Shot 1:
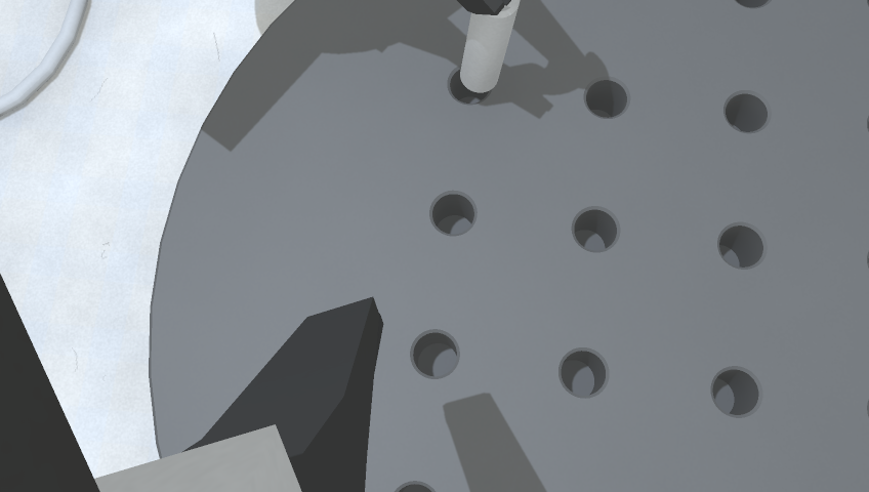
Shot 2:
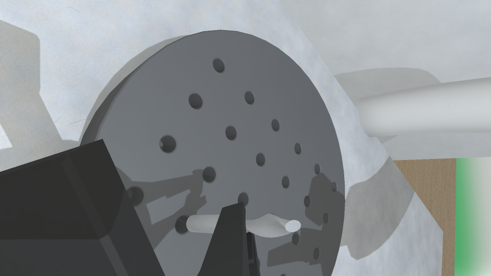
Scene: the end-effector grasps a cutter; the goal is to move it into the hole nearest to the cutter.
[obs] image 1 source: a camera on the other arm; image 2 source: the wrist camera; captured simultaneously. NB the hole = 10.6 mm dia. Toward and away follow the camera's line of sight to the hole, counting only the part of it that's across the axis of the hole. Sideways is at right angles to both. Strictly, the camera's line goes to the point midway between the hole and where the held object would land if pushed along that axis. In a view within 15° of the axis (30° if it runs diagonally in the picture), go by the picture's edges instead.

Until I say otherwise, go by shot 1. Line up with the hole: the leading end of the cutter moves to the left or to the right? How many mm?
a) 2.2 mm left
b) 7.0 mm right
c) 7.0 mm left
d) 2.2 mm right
a
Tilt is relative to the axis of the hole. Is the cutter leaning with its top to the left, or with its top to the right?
Top to the right
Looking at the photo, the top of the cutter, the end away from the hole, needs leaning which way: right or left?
left
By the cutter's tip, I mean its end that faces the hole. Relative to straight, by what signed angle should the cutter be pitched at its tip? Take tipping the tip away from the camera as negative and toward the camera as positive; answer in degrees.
-3°
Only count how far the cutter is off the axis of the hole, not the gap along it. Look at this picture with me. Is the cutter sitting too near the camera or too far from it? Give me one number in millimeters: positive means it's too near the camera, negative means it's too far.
+1.5 mm
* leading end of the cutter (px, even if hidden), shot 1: (478, 77)
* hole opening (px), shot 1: (470, 83)
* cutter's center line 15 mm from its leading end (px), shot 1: (486, 45)
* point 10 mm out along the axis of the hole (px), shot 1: (470, 65)
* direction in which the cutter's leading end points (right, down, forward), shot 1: [-0.07, 0.31, 0.95]
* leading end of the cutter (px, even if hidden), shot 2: (192, 223)
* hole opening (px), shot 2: (183, 224)
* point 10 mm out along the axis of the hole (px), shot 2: (192, 227)
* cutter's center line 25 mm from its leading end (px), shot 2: (216, 224)
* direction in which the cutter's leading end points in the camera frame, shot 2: [-0.65, 0.22, 0.72]
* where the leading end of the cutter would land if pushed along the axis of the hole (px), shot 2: (187, 221)
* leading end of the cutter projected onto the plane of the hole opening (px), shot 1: (478, 89)
